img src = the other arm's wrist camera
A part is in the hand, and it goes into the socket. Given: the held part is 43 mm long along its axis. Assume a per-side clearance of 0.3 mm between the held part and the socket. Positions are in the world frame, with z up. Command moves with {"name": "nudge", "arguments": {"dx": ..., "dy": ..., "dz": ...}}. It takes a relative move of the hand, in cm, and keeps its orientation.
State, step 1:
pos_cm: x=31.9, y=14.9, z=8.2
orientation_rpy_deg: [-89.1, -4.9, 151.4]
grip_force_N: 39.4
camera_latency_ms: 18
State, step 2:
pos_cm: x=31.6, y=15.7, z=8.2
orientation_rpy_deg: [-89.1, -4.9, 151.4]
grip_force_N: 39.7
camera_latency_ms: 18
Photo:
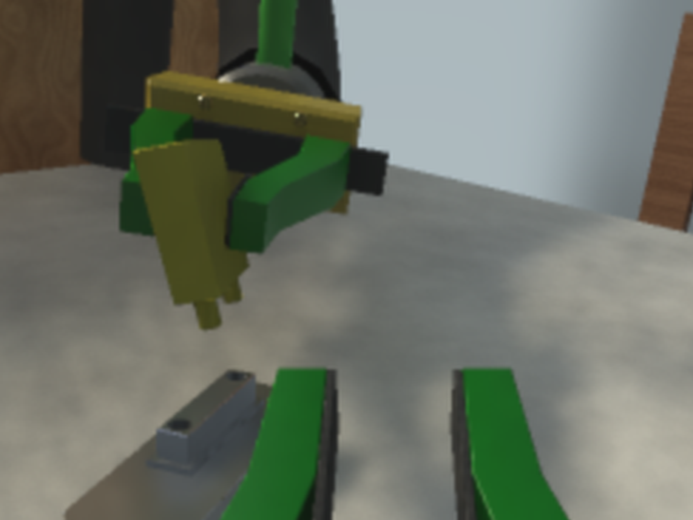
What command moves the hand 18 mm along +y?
{"name": "nudge", "arguments": {"dx": 0.0, "dy": 1.8, "dz": 0.0}}

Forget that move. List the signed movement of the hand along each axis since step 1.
x=-0.3, y=0.8, z=0.0

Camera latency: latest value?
18 ms
